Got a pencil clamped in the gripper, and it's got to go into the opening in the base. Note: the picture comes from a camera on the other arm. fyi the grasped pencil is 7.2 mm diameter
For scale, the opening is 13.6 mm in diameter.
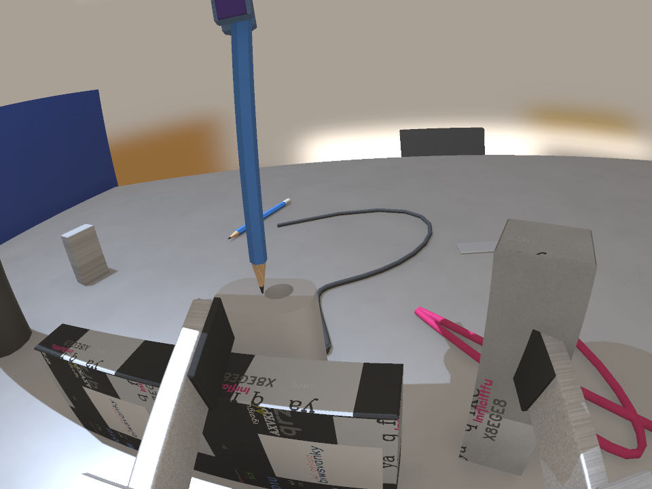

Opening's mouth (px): (278, 291)
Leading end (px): (262, 293)
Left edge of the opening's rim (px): (264, 294)
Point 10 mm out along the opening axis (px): (274, 272)
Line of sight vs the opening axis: 61°
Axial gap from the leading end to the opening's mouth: 0.74 cm
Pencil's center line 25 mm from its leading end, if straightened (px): (250, 238)
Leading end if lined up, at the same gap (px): (276, 277)
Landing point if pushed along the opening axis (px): (266, 307)
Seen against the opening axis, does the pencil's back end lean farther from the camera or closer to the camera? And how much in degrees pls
3° closer
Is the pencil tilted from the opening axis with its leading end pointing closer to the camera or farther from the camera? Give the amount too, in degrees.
3° farther
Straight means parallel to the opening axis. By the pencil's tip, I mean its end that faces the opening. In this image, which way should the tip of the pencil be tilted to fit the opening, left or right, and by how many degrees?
Right, 5 degrees
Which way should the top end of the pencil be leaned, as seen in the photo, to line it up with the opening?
Left
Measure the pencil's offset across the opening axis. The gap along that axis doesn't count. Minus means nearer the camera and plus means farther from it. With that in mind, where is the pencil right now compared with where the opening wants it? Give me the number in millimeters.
-12.0 mm
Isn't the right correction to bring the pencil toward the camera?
No
